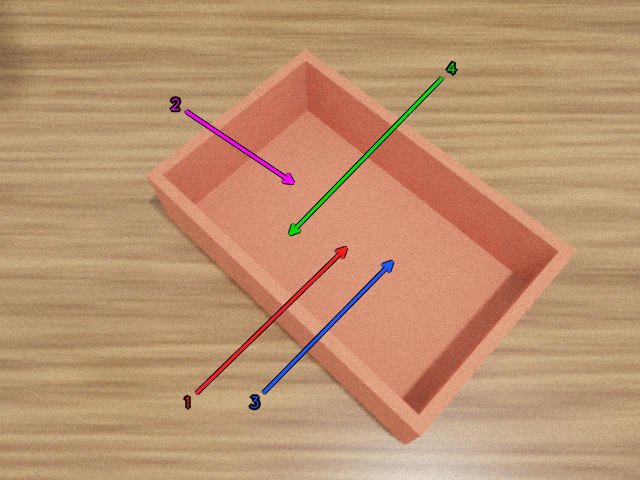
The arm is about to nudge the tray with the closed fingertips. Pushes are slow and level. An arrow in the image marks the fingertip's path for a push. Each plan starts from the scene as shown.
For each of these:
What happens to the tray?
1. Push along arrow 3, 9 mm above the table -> It slides, and turns counterclockwise by about 25° (seen from above).
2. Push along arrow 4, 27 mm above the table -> It slides, and turns counterclockwise by about 25° (seen from above).
